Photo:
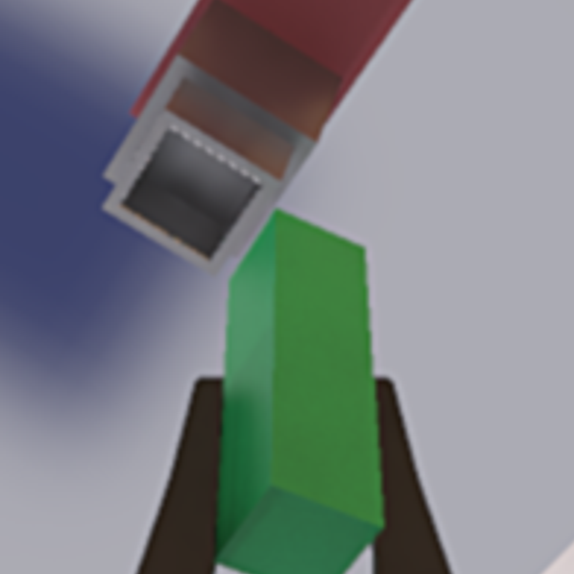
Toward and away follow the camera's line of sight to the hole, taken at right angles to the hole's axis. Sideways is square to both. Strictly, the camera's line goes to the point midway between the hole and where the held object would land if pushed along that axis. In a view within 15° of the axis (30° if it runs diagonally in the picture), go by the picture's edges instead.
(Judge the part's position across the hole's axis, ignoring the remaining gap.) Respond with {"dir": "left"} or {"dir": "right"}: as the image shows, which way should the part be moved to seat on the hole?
{"dir": "left"}

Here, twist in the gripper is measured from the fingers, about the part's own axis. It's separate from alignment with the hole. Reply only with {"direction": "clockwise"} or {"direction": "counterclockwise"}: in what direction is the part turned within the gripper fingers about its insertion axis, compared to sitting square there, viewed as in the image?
{"direction": "clockwise"}

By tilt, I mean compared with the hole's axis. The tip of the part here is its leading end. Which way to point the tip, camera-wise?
Away from the camera.

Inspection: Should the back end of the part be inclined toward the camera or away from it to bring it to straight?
The back end should be inclined 3° toward the camera.

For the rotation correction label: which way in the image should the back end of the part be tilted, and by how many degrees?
Left, 12°

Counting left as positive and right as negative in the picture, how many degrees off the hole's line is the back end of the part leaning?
-12°

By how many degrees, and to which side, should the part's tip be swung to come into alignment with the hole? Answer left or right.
12 degrees, right
